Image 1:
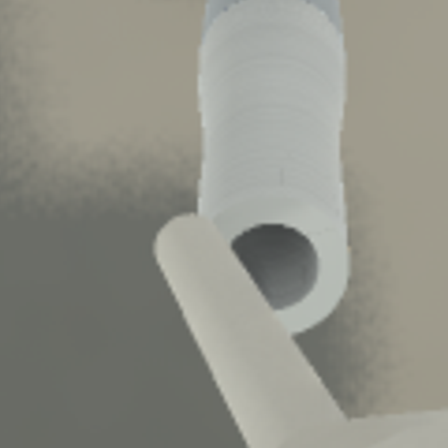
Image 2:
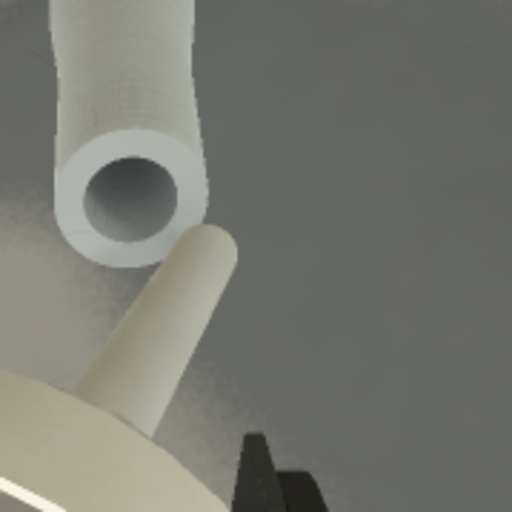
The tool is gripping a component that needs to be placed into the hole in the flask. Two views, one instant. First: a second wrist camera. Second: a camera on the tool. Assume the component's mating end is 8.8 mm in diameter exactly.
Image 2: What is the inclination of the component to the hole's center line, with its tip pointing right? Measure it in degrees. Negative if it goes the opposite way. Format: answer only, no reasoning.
17
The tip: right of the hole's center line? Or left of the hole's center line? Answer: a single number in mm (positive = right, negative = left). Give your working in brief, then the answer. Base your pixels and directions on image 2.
Tip at (206, 253), hole at (130, 200)
Gap along the axis ≈ 3.0 mm
Pushed straight in, it lands at (204, 240)
Its miss has a component of 70.4 px right
Scale that way ≈ 8.97 px/mm
Offset = 70.4 / 8.97 = 7.8 mm
=> 7.8
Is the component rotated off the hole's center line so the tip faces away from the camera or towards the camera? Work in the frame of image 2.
away
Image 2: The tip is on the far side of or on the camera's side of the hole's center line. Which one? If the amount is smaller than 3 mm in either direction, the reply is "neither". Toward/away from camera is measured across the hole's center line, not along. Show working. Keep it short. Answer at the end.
Image 2: tip at (206, 253), hole at (130, 200)
Image 1: tip at (186, 243), hole at (271, 267)
Let g be the gap along the axis, d the offset away from image 2's camera, and s the offset to the right in image 2
s ≈ 7.9 mm
In image 2 it looks 6.5 mm out along the axis: 0.46 g + 0.88 d - 0.05 s = 6.5
In image 1 it looks -2.6 mm out along the axis: 0.45 g - 0.87 d + 0.19 s = -2.6
Solving: g = 3.0 mm, d = 6.3 mm
=> far side
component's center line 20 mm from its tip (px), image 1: (242, 339)
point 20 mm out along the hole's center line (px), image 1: (270, 359)
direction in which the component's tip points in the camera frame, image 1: [-0.40, -0.32, 0.86]
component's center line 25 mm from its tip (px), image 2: (144, 358)
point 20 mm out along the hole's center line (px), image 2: (134, 294)
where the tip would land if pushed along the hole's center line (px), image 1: (188, 231)
